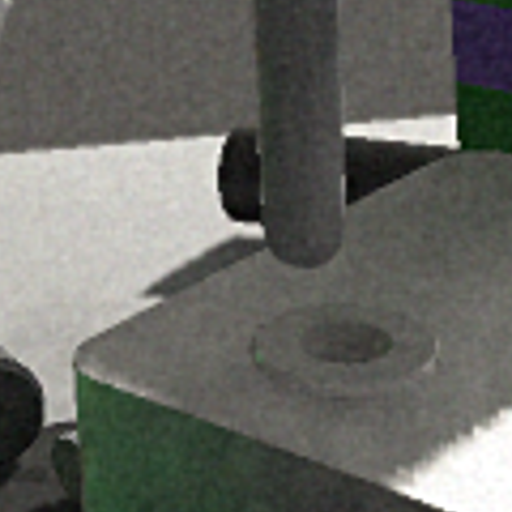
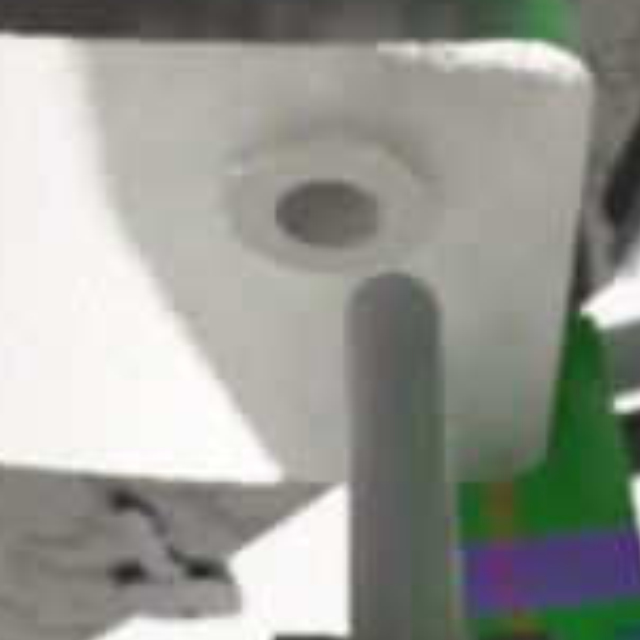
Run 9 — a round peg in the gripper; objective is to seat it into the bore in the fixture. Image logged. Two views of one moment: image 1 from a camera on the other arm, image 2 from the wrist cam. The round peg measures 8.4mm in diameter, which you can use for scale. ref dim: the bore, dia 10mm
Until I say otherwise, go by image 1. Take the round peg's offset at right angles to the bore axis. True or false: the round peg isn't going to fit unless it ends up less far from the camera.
True
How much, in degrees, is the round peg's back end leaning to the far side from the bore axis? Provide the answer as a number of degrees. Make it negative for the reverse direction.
2
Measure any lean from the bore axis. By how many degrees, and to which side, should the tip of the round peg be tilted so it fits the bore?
2° to the left
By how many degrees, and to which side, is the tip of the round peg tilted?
2° to the right
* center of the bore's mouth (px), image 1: (345, 342)
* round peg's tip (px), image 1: (305, 265)
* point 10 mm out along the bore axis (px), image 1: (346, 251)
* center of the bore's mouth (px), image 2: (329, 216)
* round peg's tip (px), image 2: (391, 280)
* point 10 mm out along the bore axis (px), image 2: (325, 308)
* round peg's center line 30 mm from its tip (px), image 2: (404, 604)
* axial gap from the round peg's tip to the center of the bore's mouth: 6.6 mm
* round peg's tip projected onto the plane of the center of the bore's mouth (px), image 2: (392, 220)
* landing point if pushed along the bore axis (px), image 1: (305, 325)
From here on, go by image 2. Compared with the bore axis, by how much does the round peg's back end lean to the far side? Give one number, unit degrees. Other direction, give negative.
0
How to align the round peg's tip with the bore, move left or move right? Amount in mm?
left, 5.5 mm
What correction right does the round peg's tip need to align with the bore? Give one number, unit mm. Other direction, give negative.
-5.5
